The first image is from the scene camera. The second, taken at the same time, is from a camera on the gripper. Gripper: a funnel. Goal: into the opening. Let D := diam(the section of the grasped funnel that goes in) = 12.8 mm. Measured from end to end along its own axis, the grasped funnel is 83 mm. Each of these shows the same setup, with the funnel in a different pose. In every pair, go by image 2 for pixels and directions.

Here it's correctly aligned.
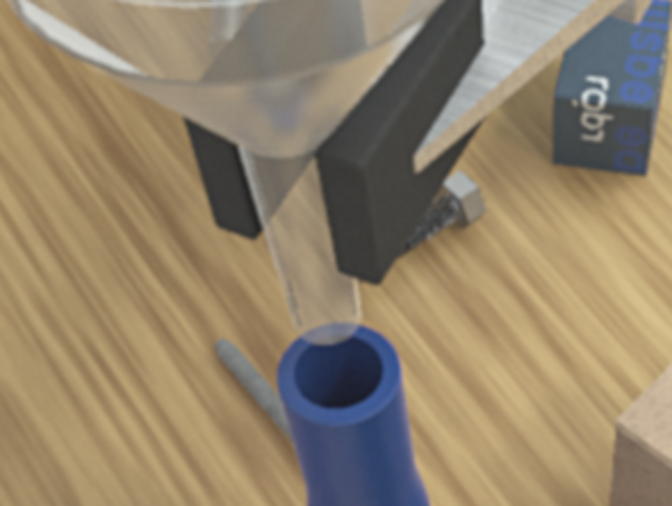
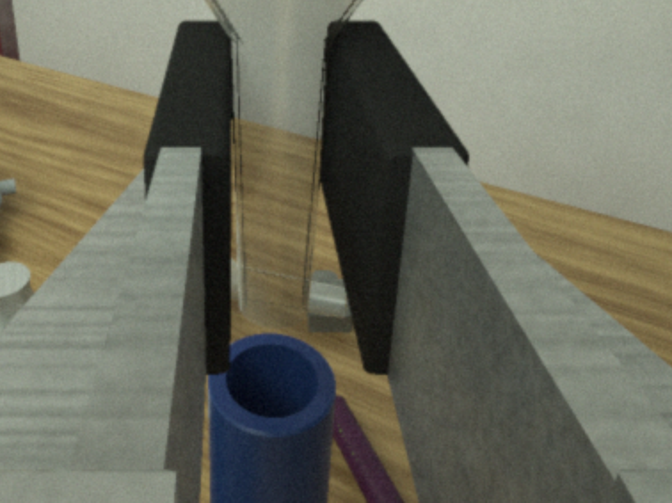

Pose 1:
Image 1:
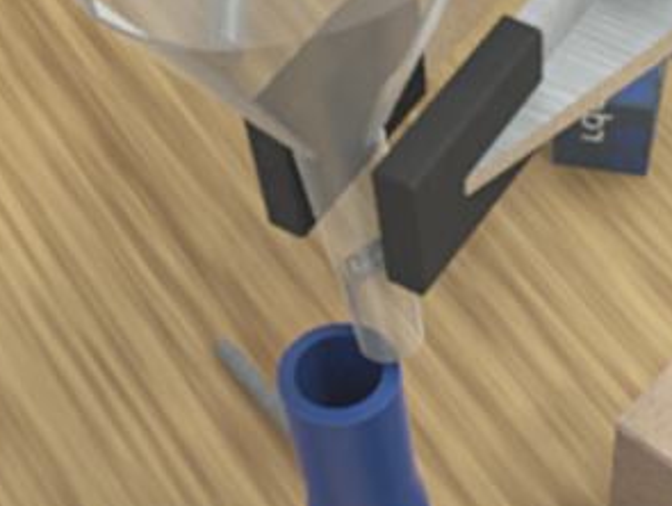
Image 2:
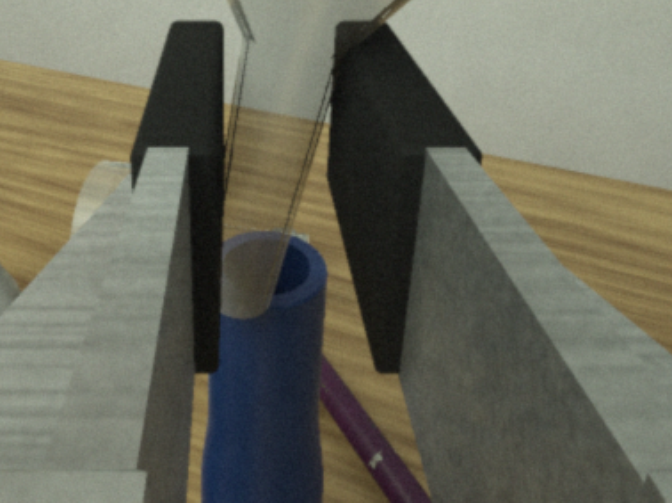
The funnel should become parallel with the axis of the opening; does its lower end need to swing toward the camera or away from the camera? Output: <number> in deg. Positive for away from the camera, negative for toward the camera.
-4
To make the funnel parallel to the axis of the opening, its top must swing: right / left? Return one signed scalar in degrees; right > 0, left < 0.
-10
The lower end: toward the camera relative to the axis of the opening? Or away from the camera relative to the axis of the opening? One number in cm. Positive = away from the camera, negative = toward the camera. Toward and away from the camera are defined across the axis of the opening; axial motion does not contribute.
-0.87
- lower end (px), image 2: (237,292)
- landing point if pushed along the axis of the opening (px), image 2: (237,301)

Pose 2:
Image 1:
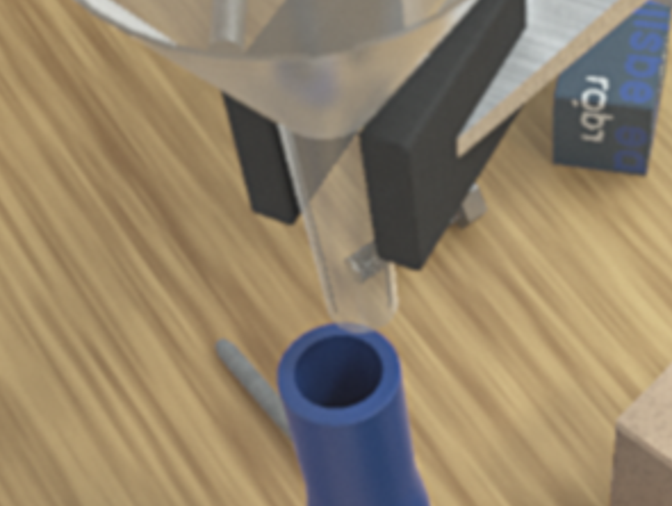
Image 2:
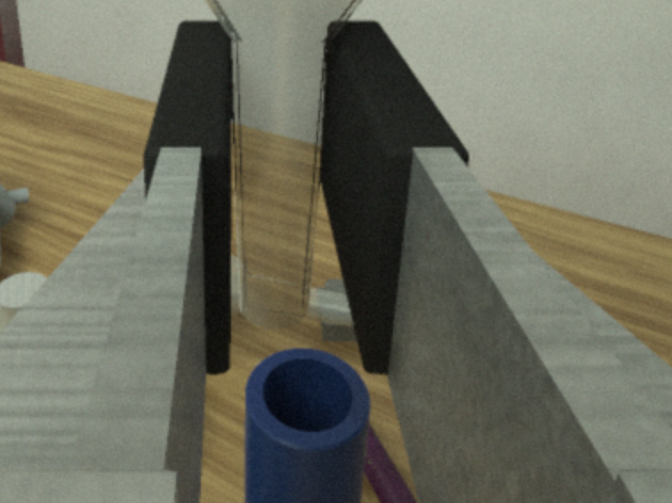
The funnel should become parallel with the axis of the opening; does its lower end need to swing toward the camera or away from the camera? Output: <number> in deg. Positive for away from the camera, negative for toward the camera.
0
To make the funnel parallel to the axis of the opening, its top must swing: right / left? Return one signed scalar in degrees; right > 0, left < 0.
0
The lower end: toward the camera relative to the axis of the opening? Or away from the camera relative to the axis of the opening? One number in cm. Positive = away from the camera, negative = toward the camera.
-0.22
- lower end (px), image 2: (274,304)
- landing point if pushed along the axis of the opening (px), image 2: (271,401)

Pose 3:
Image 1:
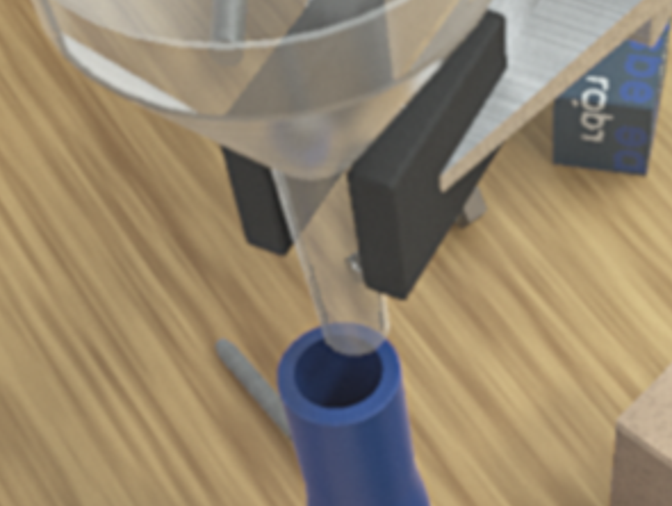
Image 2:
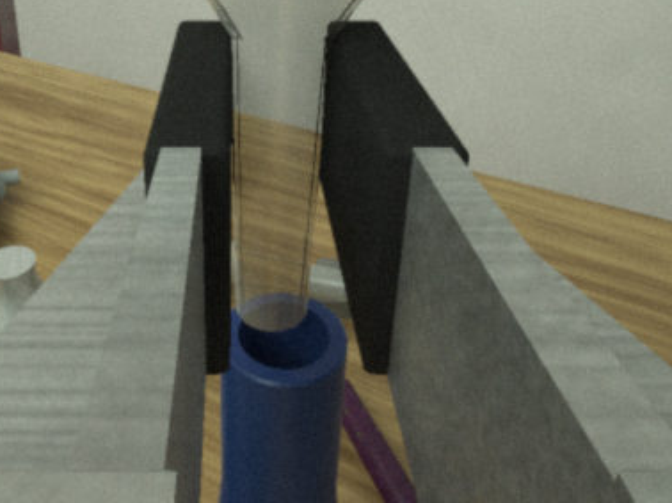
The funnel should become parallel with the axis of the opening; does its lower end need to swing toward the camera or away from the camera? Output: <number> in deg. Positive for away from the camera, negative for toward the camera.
+1
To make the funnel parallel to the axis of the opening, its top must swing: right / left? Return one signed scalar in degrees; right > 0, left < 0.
-1
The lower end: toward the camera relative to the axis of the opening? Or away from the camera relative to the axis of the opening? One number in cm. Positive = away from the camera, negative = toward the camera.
-0.39
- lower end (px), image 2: (271,306)
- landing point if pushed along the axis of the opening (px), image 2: (270,351)
